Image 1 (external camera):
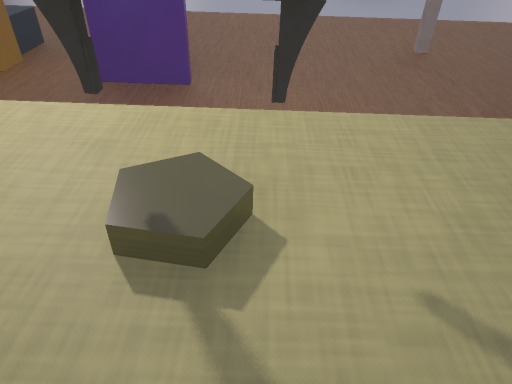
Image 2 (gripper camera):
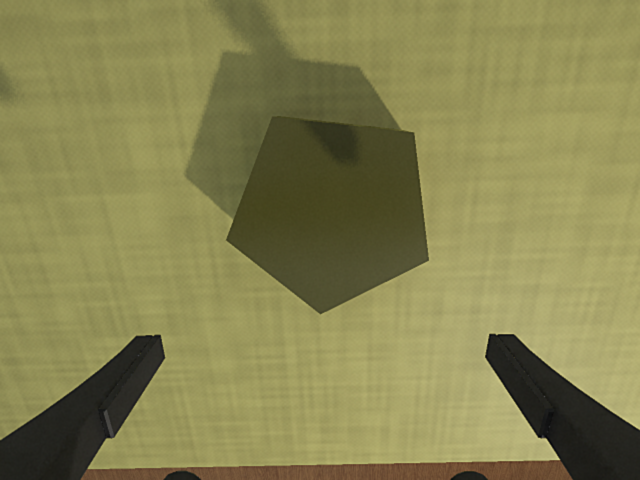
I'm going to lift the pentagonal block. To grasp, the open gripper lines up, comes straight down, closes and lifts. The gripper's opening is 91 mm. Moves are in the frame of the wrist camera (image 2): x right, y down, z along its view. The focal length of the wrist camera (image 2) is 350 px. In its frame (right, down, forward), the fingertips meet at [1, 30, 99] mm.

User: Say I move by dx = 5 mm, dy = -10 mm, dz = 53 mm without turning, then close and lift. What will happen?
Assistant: It slips out as the fingers close.
